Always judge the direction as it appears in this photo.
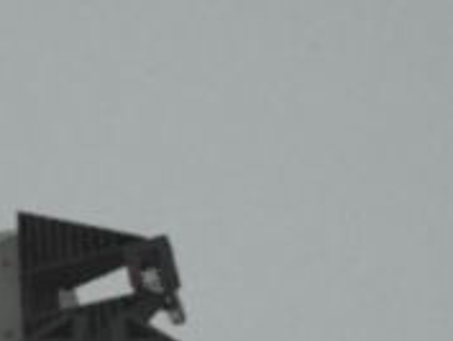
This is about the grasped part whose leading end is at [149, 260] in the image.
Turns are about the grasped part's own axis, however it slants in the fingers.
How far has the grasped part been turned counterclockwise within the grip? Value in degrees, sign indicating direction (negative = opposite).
4.7
